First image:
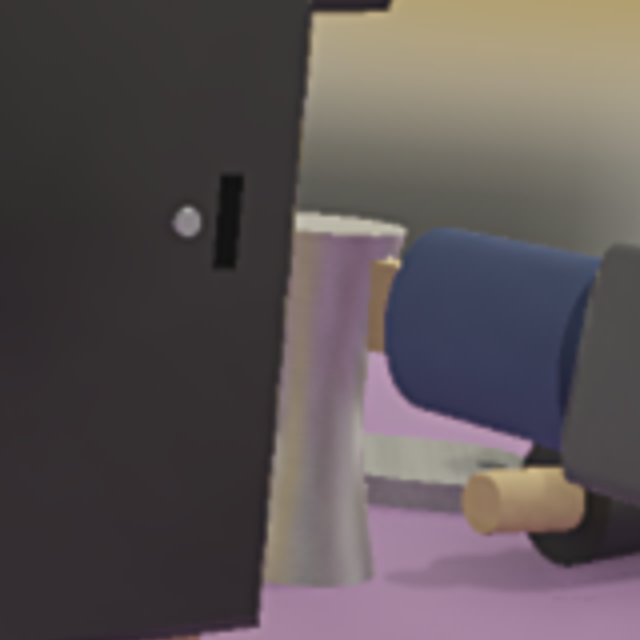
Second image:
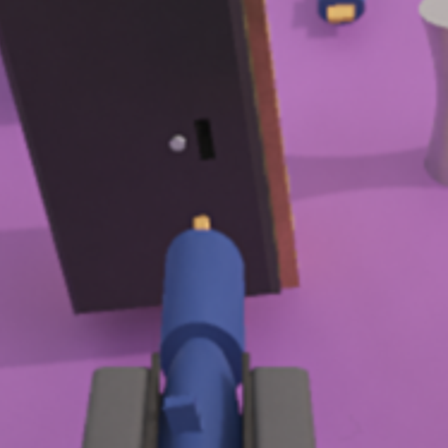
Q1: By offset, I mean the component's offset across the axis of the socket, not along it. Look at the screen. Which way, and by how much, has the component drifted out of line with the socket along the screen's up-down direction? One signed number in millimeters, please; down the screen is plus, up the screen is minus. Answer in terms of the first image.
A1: +3.3 mm
